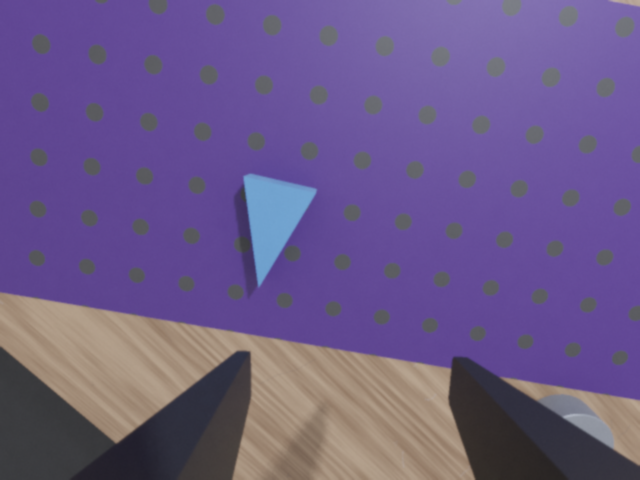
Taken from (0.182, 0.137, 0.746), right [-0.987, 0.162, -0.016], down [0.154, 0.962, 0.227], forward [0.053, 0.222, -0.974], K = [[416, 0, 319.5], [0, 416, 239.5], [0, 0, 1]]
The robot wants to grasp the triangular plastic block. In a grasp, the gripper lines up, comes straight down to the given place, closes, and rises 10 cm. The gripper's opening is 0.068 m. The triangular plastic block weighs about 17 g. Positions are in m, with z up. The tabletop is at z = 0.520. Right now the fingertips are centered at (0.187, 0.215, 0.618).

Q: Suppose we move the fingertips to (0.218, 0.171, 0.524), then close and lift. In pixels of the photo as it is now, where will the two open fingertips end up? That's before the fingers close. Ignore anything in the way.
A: (209, 214) and (334, 217)

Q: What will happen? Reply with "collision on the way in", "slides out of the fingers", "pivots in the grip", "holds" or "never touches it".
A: holds
